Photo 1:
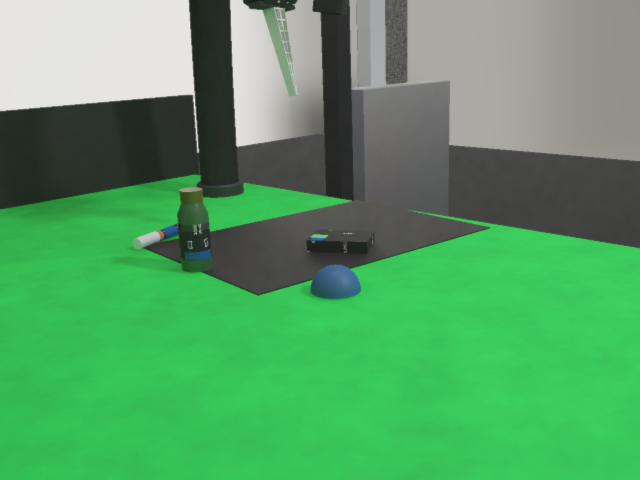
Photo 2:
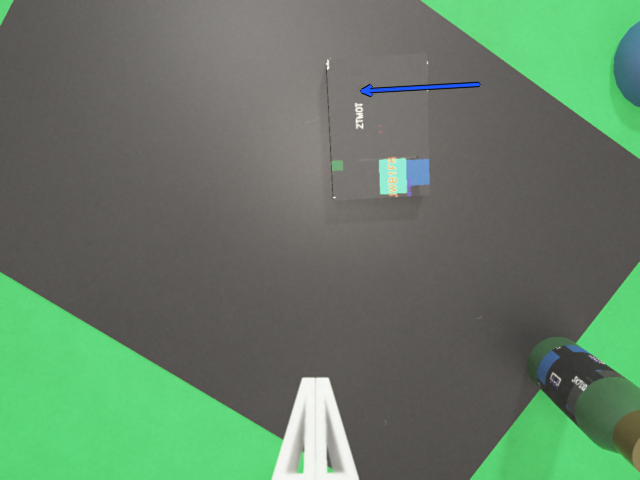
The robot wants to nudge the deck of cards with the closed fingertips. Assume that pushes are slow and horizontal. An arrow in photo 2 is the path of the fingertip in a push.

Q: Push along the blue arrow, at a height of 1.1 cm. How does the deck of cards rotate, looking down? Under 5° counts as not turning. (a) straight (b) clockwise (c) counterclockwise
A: c

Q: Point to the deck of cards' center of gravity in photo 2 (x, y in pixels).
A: [377, 129]
